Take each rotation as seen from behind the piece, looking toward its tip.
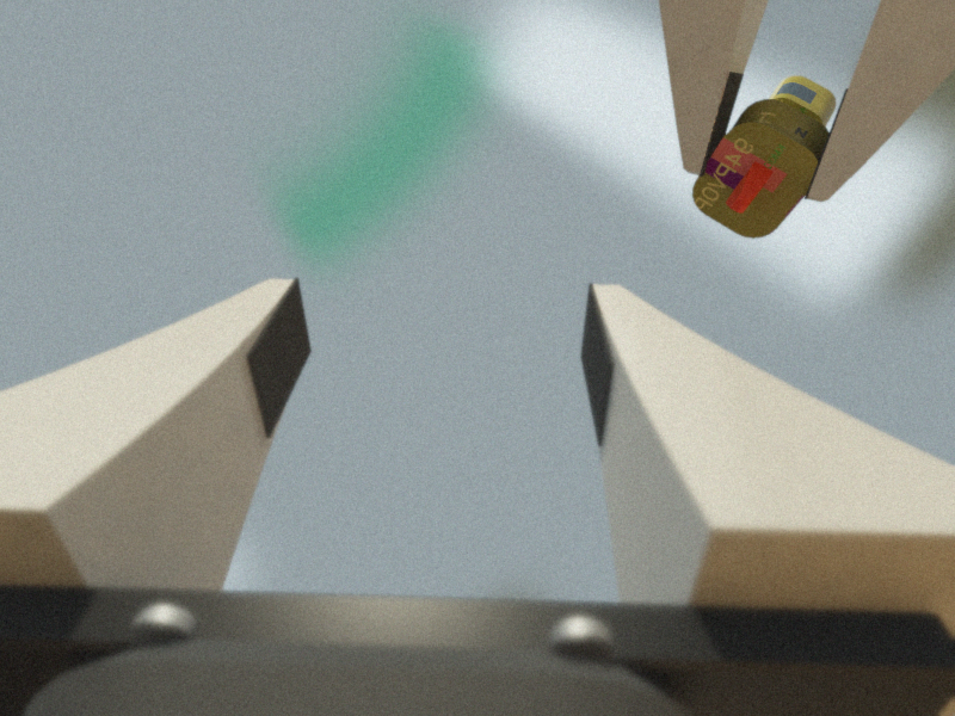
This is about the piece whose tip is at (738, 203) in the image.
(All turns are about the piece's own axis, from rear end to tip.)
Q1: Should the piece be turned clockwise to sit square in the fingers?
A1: yes
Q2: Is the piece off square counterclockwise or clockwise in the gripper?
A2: counterclockwise
